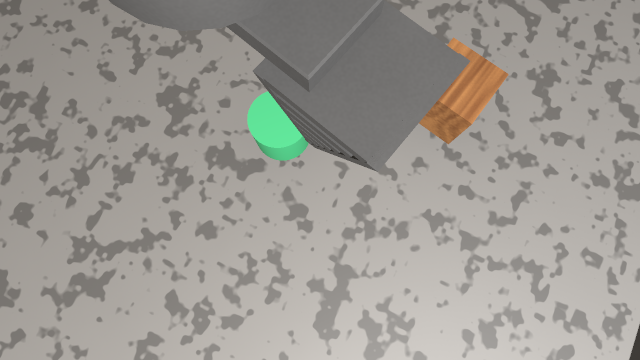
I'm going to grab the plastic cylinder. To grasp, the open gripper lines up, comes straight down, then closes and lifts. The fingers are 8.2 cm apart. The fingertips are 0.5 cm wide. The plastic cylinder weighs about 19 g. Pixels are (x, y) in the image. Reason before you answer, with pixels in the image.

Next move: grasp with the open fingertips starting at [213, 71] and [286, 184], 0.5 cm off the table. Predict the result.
Way in: clear.
The fingers overlap it by 2.1 cm from their tips.
They only catch its edge, so the first finger pushes it aside.
Answer: A finger catches its edge, and pushes it aside.
